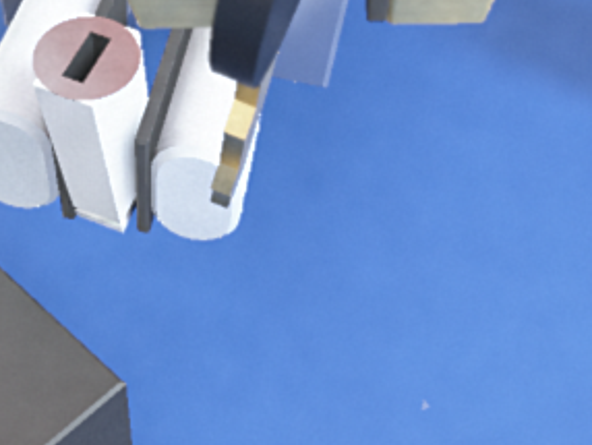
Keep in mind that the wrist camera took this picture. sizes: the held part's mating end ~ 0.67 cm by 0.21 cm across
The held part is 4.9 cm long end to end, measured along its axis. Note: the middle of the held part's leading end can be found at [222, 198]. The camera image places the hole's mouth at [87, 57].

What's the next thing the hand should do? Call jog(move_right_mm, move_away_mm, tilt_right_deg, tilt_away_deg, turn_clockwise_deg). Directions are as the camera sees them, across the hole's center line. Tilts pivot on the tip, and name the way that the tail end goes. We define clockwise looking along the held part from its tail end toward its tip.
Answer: jog(-12.9, 21.6, -6, 3, 2)
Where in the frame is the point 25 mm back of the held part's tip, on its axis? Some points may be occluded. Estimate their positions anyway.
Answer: [260, 50]
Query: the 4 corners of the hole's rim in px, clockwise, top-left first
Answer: [90, 31], [111, 39], [83, 84], [61, 76]
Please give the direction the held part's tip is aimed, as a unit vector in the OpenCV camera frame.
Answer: [-0.20, 0.41, 0.89]
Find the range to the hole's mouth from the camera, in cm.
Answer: 9.9 cm
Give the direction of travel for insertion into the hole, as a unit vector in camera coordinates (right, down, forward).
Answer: [-0.08, 0.44, 0.90]
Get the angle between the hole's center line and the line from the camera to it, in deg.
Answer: 41°
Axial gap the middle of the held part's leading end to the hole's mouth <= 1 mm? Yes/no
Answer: Yes
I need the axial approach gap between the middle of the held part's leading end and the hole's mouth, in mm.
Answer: 0.8 mm
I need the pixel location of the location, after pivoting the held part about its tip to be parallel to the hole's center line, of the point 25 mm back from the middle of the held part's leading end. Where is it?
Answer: [223, 40]
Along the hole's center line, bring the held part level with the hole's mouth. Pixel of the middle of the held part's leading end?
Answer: [222, 201]
